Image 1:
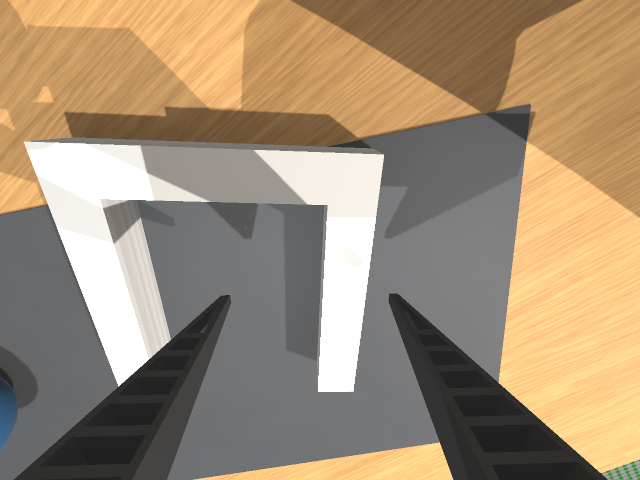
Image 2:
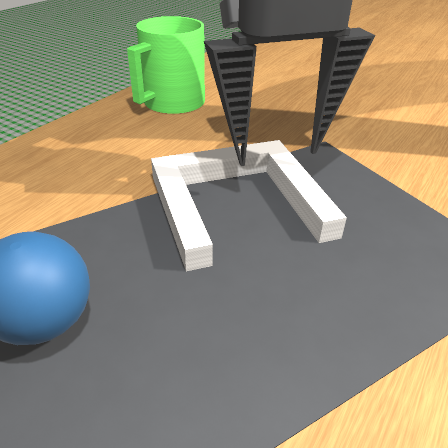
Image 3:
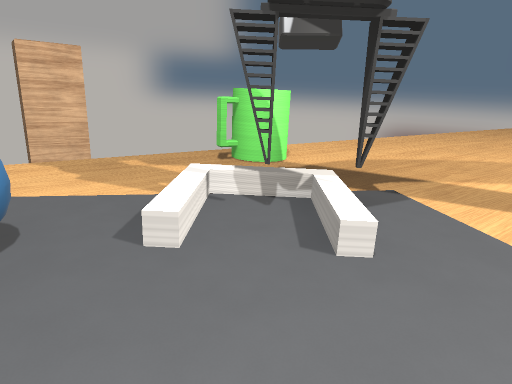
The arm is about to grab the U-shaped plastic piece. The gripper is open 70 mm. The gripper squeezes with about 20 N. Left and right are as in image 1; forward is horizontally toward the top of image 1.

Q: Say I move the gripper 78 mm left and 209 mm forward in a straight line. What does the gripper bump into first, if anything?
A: The mug
